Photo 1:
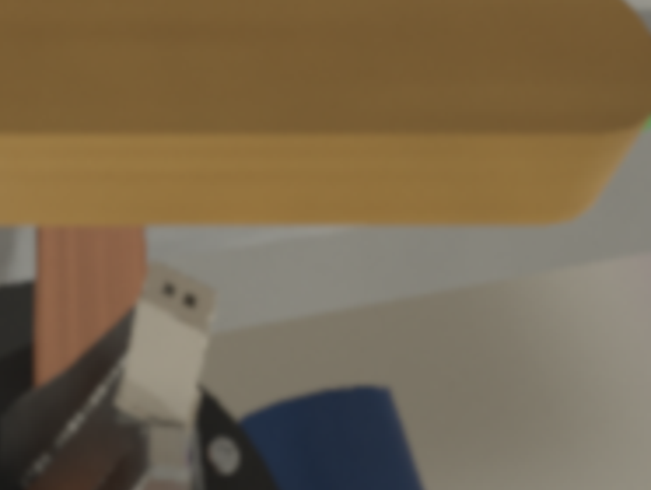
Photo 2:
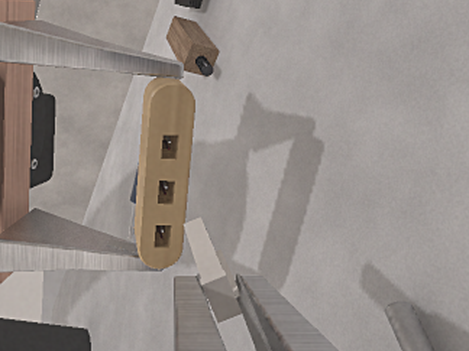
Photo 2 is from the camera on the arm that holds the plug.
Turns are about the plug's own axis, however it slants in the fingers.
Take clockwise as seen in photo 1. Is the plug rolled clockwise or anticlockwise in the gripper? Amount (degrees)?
24 degrees clockwise
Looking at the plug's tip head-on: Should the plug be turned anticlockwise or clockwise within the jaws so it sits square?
Anticlockwise
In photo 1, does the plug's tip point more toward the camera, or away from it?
Toward
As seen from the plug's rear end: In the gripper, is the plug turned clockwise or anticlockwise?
Anticlockwise
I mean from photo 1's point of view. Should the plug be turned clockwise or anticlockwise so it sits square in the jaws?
Anticlockwise
